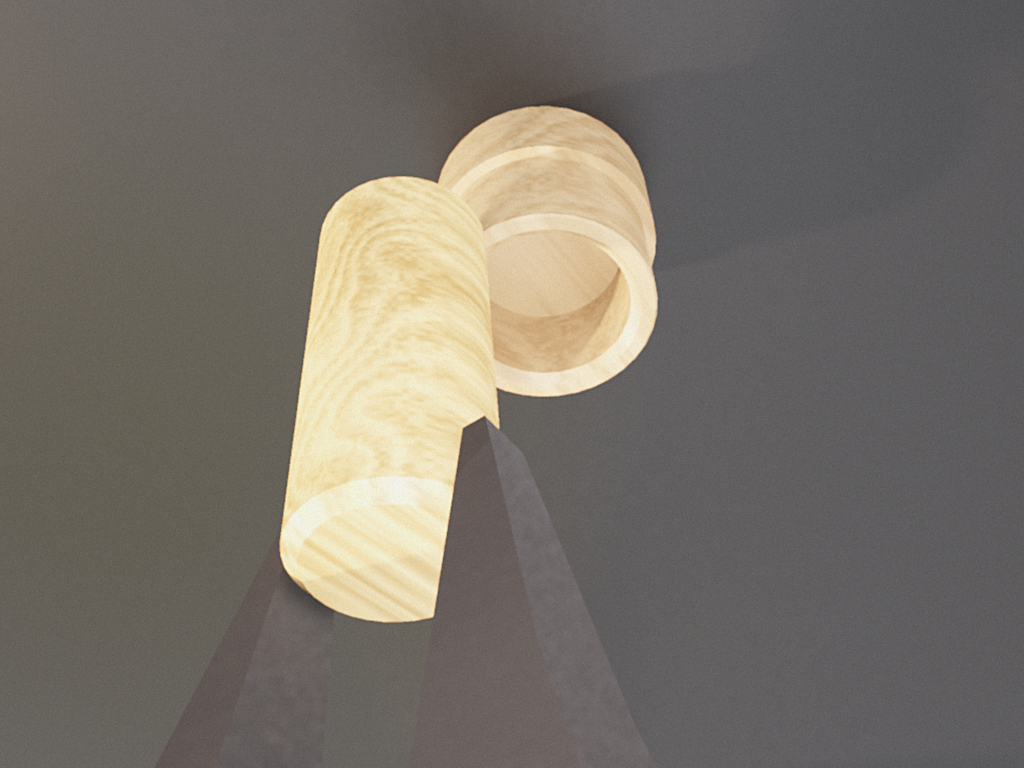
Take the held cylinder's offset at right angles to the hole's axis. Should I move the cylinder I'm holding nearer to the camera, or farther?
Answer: I should move it farther.
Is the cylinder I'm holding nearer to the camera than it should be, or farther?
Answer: It's nearer than it should be.
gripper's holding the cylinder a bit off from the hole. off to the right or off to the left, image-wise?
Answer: to the left
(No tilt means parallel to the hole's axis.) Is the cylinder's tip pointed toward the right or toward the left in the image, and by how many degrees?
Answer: Toward the left, 3.6°
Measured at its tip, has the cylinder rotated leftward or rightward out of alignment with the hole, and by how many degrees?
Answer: Leftward, 3.6°
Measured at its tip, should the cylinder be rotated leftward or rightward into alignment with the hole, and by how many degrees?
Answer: Rightward, 3.6°
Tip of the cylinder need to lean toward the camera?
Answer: No
